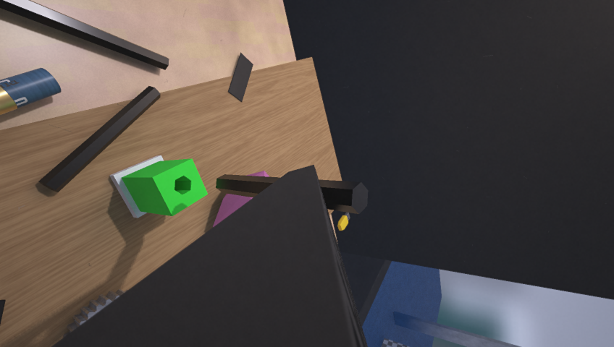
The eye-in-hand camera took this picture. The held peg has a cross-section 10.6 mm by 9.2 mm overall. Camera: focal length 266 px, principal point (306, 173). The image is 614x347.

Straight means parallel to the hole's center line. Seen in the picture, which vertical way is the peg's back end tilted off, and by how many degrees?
Down, 3°
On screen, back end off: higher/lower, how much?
Lower, 3°
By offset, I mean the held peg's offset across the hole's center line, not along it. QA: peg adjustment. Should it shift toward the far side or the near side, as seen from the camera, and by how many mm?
Near side, 2.7 mm
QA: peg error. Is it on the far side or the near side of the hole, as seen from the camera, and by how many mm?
Far side, 2.7 mm
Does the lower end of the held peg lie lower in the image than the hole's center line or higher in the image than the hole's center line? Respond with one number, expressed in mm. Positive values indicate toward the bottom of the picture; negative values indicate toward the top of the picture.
-1.5
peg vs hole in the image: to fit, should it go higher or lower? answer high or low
low
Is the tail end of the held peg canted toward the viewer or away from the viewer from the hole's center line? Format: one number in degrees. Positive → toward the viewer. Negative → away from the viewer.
9
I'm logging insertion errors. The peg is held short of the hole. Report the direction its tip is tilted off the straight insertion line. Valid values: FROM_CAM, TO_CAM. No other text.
FROM_CAM
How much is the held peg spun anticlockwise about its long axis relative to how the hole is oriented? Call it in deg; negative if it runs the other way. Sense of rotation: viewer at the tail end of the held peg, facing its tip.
0
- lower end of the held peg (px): (223, 183)
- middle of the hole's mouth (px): (183, 185)
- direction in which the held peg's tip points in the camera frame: [-0.71, -0.03, 0.70]
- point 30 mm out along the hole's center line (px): (212, 185)
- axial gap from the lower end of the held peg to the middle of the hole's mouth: 36.8 mm
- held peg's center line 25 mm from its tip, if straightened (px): (254, 184)
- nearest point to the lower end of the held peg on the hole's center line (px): (219, 186)
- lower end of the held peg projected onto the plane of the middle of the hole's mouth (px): (187, 183)
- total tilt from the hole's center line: 10°
